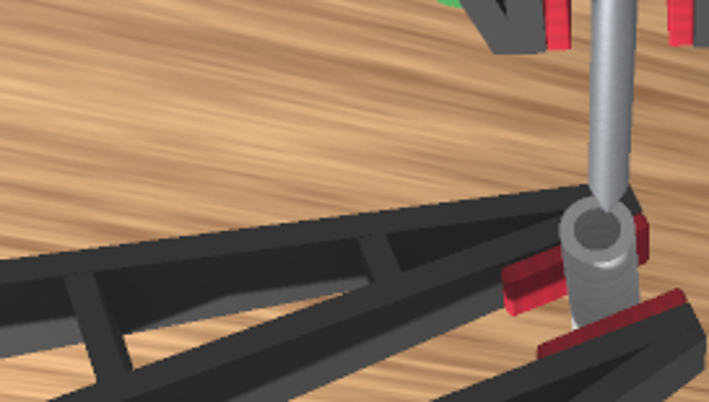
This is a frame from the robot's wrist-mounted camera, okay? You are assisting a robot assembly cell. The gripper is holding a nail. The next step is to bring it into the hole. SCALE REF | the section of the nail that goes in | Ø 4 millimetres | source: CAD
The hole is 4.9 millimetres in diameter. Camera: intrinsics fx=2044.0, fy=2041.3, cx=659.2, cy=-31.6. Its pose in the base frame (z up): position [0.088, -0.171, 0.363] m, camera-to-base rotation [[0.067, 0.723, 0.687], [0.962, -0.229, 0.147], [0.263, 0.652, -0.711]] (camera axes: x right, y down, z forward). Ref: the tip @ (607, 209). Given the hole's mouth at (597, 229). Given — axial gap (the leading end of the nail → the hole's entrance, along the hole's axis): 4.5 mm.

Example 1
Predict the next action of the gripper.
Swing the nail's back end 3 degrees to the left, pivoting on its tip. Shift the nail 0.1 cm to the left. Then slide it straight in.

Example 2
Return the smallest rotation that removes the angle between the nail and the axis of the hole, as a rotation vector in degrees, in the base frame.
[1, -1, 3]

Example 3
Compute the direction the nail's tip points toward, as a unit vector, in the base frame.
[0.97, -0.04, -0.23]

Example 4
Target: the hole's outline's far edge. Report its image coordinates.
(595, 208)

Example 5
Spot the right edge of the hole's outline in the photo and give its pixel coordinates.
(620, 226)

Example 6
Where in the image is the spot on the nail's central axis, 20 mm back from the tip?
(610, 110)

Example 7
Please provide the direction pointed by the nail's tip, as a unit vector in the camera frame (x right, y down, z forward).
[-0.04, 0.56, 0.83]

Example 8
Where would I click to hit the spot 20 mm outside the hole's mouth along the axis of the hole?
(587, 133)

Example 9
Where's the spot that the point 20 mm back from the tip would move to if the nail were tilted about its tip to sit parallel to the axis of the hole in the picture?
(598, 110)

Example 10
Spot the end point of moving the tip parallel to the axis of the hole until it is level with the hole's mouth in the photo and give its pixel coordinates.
(609, 229)
